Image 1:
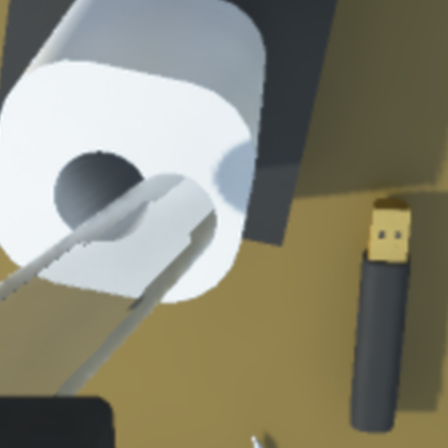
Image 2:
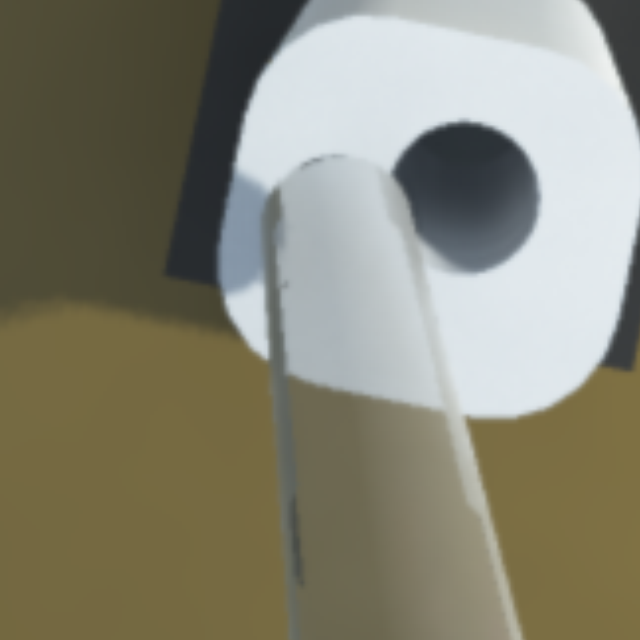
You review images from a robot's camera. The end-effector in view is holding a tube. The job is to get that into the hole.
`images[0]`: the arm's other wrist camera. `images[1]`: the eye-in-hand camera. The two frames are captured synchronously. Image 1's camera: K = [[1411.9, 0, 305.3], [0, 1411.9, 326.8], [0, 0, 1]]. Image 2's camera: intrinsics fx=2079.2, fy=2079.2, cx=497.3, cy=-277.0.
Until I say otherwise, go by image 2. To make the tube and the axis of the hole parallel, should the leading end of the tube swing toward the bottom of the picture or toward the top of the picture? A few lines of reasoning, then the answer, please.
Leading end at (335, 223)
50 mm back along its center line: (382, 507)
If it were straight, that would be at (281, 400)
The difference has a component of 112.3 px toward the bottom of the picture
At about 14.88 px/mm, that's 112.3 / 14.88 = 7.5 mm
Its rear end leans asin(7.5 / 50) = 9° that way, so its leading end points toward the top of the picture
Answer: Down
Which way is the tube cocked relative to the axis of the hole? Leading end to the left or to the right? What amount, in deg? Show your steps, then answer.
Leading end at (335, 223)
50 mm back along its center line: (382, 507)
If it were straight, that would be at (281, 400)
The difference has a component of 99.6 px to the right
At about 14.87 px/mm, that's 99.6 / 14.87 = 6.7 mm
Its rear end leans asin(6.7 / 50) = 8° that way, so its leading end points to the left
Answer: 8 deg left
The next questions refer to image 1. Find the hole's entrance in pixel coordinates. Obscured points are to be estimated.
(101, 197)
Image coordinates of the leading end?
(172, 218)
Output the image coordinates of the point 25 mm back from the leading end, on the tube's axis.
(129, 256)
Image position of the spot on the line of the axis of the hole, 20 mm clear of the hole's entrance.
(82, 244)
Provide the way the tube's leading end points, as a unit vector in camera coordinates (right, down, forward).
[0.13, -0.27, 0.95]
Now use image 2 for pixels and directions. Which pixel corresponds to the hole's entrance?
(463, 198)
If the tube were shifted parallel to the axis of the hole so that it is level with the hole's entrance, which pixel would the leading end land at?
(342, 199)
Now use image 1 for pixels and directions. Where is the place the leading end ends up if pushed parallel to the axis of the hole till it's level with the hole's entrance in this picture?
(177, 196)
